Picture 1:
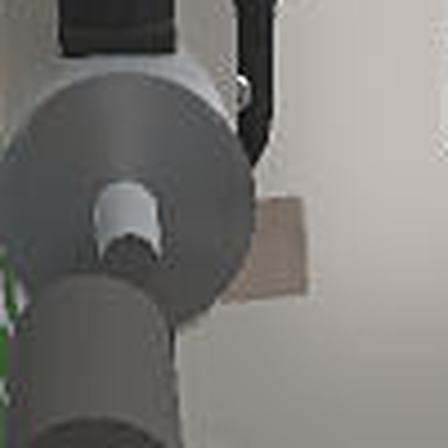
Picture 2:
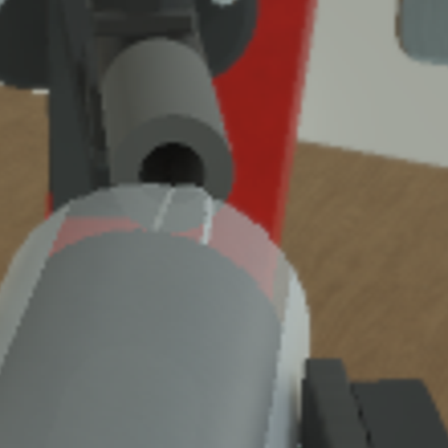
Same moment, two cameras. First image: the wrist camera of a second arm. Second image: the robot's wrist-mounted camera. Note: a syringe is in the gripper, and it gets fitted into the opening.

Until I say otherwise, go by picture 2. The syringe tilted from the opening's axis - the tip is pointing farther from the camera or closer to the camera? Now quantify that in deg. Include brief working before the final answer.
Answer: Tip at [187, 209]
30 mm back along its center line: [141, 371]
If it were straight, that would be at [220, 374]
The difference has a component of 16.4 px closer to the camera
At about 13.35 px/mm, that's 16.4 / 13.35 = 1.2 mm
Its rear end leans asin(1.2 / 30) = 2° that way, so its tip points farther from the camera
Final answer: farther, 2°
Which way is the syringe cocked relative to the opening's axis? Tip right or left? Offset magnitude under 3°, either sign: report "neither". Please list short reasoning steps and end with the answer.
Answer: Tip at [187, 209]
30 mm back along its center line: [141, 371]
If it were straight, that would be at [220, 374]
The difference has a component of 76.6 px left
At about 14.89 px/mm, that's 76.6 / 14.89 = 5.1 mm
Its rear end leans asin(5.1 / 30) = 10° that way, so its tip points right
Final answer: right
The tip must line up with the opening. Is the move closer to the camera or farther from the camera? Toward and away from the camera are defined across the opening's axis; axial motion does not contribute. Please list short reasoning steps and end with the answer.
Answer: Picture 2: tip at [187, 209], opening at [172, 174]
Picture 1: tip at [129, 262], opening at [90, 352]
Let g be the gap along the axis, d the offset away from picture 2's camera, and s the offset to the right in picture 2
s ≈ 0.7 mm
In picture 2 it looks 2.9 mm out along the axis: 0.36 g + 0.93 d - 0.01 s = 2.9
In picture 1 it looks 3.1 mm across the axis (right is positive): -0.98 d + 0.19 s = 3.1
Solving: g = 15.9 mm, d = -3.0 mm
Final answer: farther
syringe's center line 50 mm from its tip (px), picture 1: [121, 162]
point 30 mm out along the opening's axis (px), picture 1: [86, 200]
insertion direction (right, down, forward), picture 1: [0.03, 0.52, -0.85]
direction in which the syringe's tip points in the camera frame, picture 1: [0.02, 0.36, -0.93]
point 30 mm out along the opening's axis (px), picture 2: [199, 316]
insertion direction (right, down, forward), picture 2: [-0.03, -0.52, 0.85]
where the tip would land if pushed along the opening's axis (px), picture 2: [174, 141]
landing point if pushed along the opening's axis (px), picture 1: [136, 349]
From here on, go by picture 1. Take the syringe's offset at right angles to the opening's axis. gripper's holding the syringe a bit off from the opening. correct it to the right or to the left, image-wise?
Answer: to the left
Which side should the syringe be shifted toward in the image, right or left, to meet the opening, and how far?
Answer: Left, 3.1 mm
